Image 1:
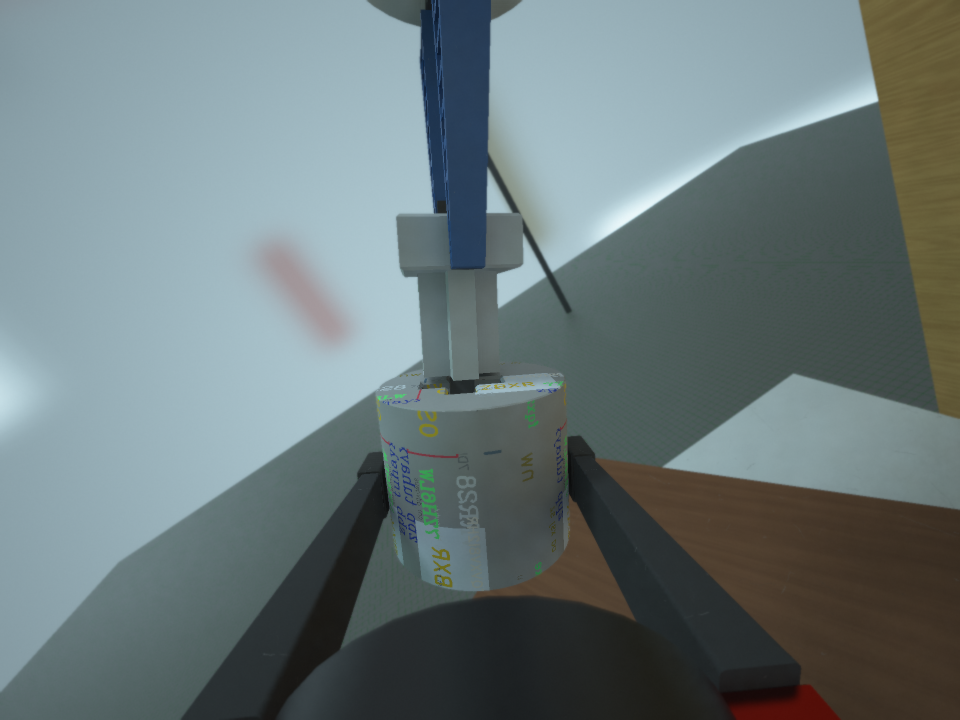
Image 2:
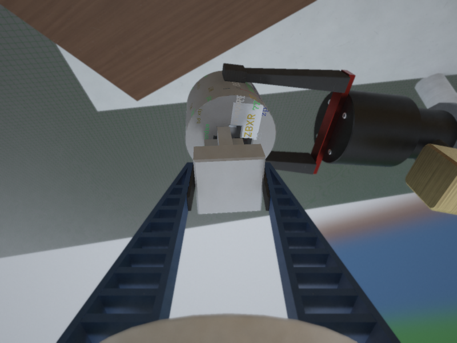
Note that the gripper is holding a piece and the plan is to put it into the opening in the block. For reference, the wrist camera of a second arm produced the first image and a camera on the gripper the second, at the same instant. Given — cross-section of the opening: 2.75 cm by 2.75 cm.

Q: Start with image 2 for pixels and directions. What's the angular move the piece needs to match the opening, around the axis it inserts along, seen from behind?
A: 7 degrees clockwise
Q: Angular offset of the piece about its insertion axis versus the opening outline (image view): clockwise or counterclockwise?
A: counterclockwise
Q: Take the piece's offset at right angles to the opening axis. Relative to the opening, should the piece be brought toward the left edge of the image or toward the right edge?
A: It should be brought toward the right edge.
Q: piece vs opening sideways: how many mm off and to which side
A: 6.7 mm, left
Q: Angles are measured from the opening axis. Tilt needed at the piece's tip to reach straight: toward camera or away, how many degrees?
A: Toward, 2°
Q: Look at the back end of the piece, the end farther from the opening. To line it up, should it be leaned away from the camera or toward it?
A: Away
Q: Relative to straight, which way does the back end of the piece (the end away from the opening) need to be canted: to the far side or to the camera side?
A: Far side
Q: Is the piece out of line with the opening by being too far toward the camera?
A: Yes
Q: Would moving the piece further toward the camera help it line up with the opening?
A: No
